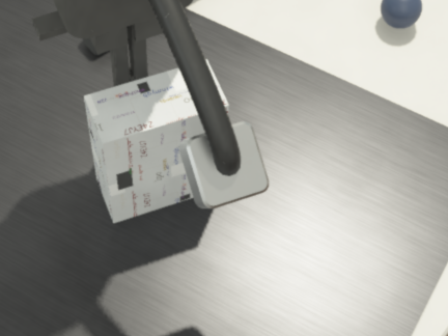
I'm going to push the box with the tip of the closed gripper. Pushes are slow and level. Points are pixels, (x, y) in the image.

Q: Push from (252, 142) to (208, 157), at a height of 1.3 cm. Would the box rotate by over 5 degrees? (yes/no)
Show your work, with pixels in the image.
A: In the image, it goes mostly left.
The center of mass is at (158, 144). Projected to the push's height, it's at (159, 173).
The push's line passes through the center of mass.
Pushing left, through the center of mass, slides it with almost no turn.
Answer: no
